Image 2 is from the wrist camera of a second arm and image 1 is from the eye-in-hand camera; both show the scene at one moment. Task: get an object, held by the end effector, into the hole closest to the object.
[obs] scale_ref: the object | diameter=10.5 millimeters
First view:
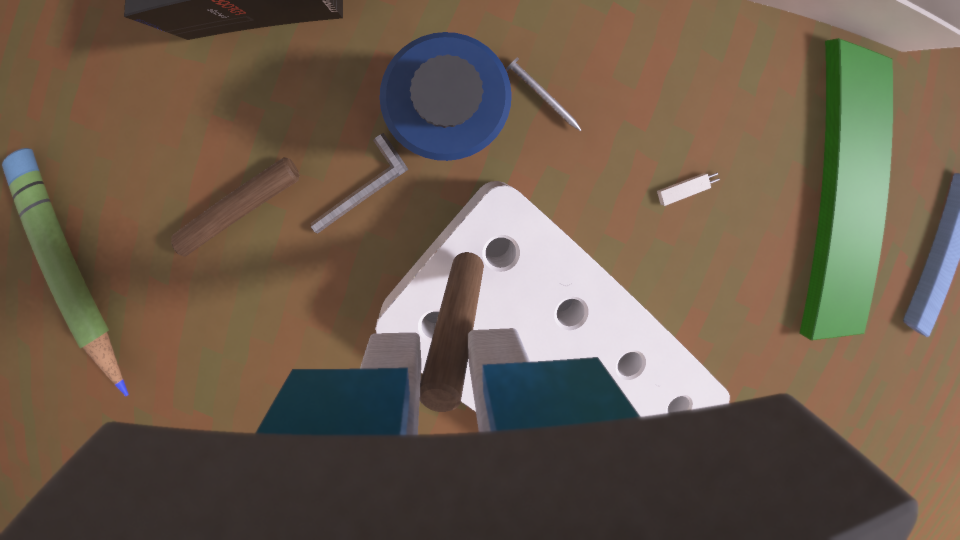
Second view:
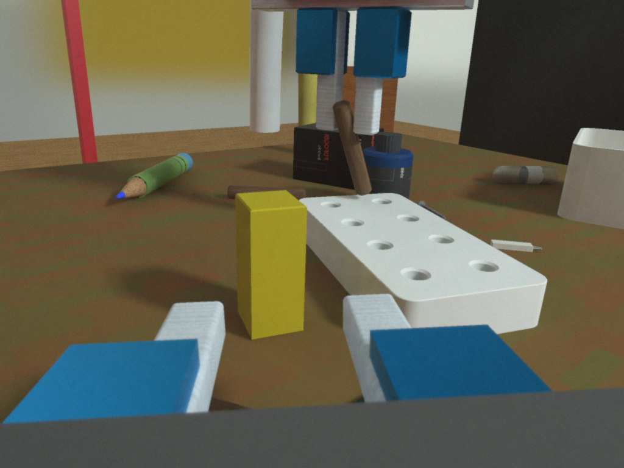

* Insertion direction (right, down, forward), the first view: [-0.07, -0.25, 0.97]
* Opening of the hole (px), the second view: [381, 201]
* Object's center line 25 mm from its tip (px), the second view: [354, 157]
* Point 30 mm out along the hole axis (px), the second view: [385, 154]
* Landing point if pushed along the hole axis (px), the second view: [363, 198]
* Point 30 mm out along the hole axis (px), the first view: [514, 276]
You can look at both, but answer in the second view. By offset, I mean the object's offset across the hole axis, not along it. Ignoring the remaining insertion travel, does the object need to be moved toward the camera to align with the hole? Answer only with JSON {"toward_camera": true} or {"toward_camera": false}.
{"toward_camera": true}
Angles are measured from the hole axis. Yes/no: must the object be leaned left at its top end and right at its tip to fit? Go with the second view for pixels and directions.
no
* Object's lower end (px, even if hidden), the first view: [468, 263]
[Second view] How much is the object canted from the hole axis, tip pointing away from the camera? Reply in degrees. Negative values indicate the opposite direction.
14
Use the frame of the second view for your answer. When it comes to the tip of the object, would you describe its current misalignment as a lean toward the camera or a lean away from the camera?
Away
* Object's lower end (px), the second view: [364, 192]
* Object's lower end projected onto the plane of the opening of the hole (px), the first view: [467, 260]
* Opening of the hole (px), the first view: [501, 253]
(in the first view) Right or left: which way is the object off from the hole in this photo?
It's off to the left.
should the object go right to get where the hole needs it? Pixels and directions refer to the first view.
yes
